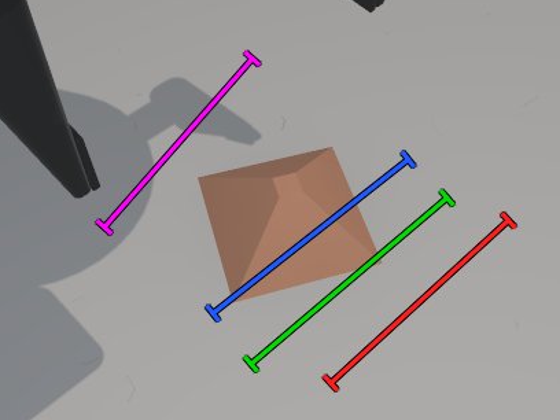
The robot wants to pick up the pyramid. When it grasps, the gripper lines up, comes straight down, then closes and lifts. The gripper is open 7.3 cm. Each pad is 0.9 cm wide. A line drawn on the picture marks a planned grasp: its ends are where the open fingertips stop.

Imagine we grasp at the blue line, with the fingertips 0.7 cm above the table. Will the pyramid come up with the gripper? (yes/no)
no
